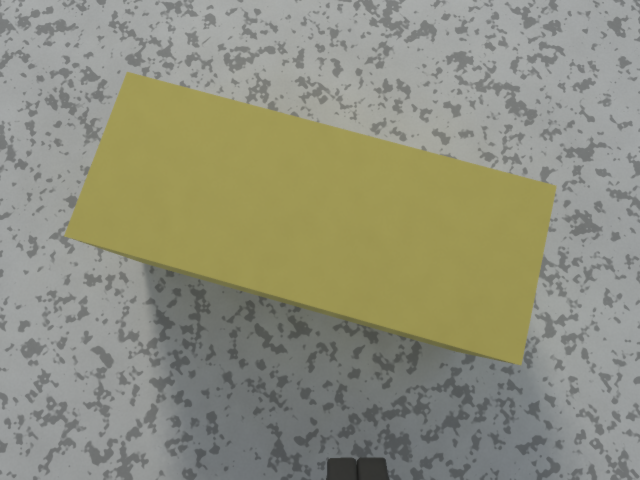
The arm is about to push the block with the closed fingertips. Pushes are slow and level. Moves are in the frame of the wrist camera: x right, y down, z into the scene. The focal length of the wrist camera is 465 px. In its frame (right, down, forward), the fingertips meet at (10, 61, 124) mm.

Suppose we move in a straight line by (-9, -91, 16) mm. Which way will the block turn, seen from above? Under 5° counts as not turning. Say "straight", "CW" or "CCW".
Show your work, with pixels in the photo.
The push goes from (355, 467) to (321, 138).
In the photo, it goes mostly up.
The center of mass is at (314, 231).
The push's line passes right of the center of mass.
Pushing up, right of the center of mass, turns it counterclockwise.
Answer: CCW
